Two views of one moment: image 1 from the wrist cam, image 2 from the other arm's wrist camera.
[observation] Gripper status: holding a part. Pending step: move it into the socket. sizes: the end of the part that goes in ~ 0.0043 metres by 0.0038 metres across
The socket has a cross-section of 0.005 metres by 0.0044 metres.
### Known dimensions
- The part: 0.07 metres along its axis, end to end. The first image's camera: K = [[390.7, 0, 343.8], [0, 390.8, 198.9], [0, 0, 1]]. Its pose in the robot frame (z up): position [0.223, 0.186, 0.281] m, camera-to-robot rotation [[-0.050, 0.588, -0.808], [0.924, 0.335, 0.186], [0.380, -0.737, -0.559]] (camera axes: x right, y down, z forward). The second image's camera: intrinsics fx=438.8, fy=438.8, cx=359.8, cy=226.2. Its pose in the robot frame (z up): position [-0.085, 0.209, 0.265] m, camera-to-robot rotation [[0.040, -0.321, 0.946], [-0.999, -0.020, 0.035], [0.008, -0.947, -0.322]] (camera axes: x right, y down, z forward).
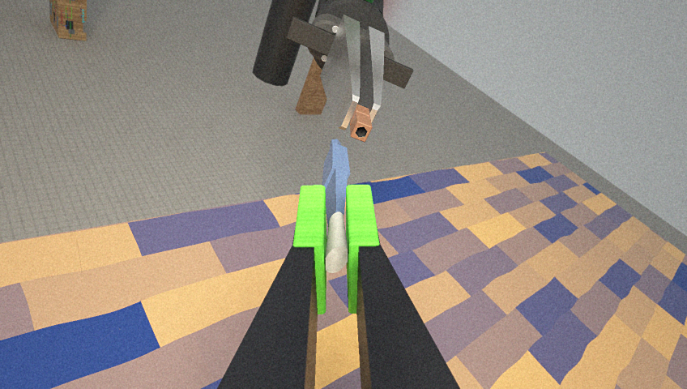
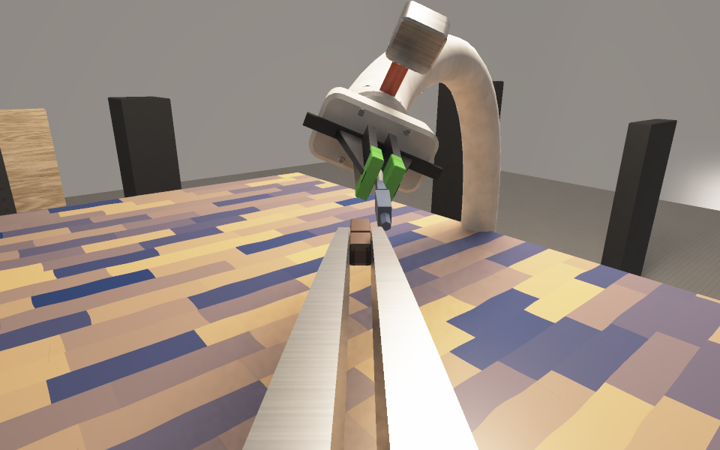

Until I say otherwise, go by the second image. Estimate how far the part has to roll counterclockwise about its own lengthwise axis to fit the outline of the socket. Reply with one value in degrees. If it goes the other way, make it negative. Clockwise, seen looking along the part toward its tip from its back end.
0
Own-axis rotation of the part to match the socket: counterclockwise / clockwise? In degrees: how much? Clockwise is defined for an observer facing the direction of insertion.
0°
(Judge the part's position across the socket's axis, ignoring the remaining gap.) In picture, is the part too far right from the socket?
Yes
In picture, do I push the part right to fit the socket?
No
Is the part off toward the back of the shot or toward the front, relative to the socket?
Toward the back
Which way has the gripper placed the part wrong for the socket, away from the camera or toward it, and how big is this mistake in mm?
Away from the camera, 4.9 mm.
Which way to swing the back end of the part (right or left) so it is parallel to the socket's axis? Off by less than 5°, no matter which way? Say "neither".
neither
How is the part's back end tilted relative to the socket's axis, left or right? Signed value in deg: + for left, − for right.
1
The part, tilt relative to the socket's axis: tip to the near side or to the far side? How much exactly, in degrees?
0°
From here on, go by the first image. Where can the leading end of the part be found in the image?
(335, 143)
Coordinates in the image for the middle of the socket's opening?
(361, 132)
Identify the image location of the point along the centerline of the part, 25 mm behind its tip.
(335, 173)
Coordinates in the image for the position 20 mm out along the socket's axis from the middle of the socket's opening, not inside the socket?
(363, 153)
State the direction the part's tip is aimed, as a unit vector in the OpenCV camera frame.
[-0.02, -0.55, 0.84]
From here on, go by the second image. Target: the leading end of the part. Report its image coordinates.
(386, 226)
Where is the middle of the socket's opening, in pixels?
(360, 228)
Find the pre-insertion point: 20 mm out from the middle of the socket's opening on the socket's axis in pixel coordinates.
(360, 209)
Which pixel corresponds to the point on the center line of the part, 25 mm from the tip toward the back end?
(382, 204)
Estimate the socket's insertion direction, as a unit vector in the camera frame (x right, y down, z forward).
[0.00, 0.39, -0.92]
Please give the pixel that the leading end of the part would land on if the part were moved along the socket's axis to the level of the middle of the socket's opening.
(387, 238)
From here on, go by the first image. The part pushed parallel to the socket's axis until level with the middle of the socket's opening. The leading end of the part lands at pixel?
(335, 131)
